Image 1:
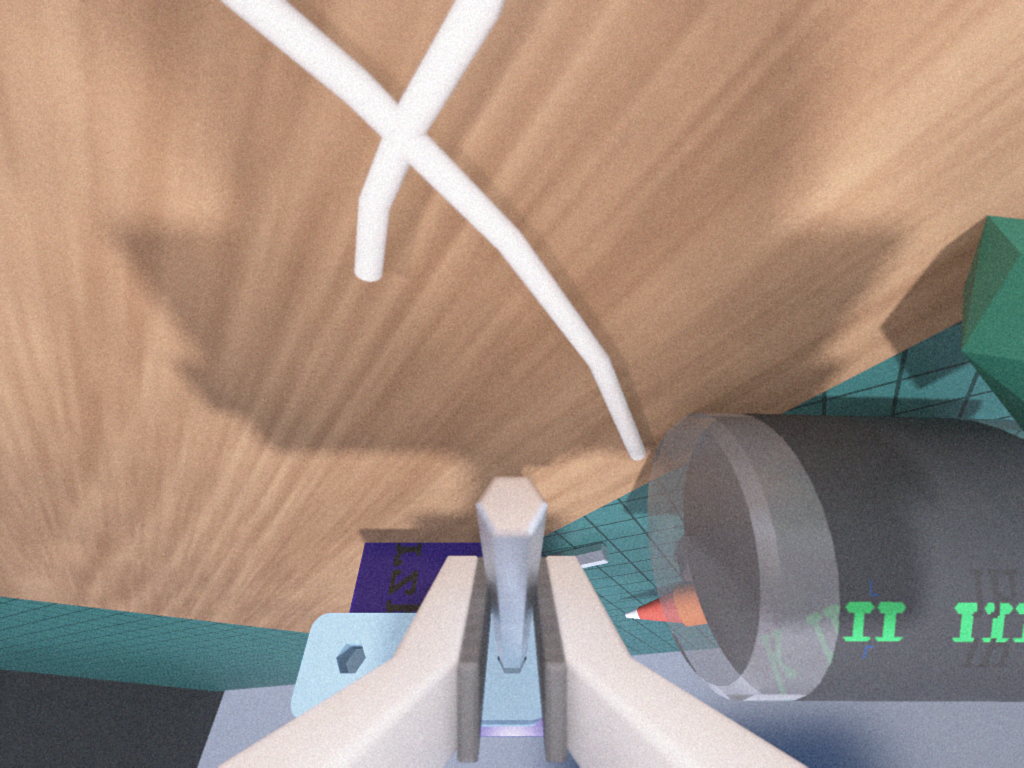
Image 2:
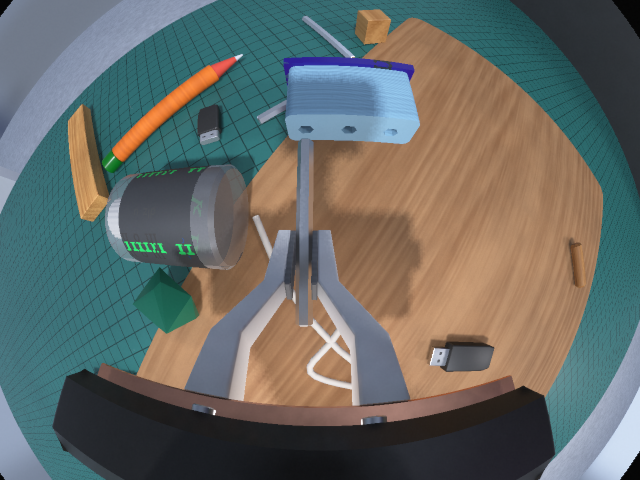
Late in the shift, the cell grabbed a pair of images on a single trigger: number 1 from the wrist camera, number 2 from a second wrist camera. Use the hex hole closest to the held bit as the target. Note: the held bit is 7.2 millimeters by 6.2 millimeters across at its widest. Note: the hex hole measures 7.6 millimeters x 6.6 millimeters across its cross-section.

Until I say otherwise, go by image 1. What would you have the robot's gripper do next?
It's lined up and straight, so push it straight in.
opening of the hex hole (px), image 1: (512, 657)
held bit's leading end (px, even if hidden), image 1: (512, 653)
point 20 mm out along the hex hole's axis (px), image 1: (512, 642)
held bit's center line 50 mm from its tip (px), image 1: (511, 594)
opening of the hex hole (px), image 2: (305, 129)
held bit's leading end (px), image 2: (305, 141)
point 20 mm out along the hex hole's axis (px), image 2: (305, 166)
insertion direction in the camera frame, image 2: [0.00, -0.99, 0.10]
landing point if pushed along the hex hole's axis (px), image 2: (305, 129)
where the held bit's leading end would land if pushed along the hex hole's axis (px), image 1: (512, 657)
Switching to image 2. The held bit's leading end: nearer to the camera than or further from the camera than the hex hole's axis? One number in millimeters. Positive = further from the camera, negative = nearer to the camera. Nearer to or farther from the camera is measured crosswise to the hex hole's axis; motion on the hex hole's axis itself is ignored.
0.0
